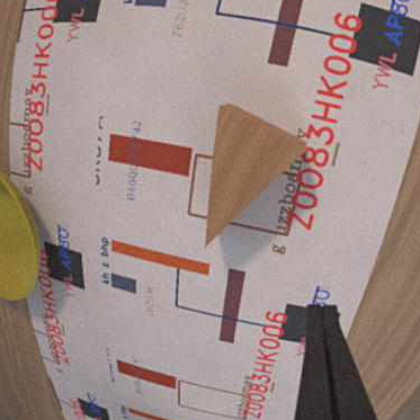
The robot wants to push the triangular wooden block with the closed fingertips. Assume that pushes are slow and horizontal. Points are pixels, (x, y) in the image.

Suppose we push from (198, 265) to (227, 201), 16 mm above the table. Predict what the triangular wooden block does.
It slides along with almost no turn.
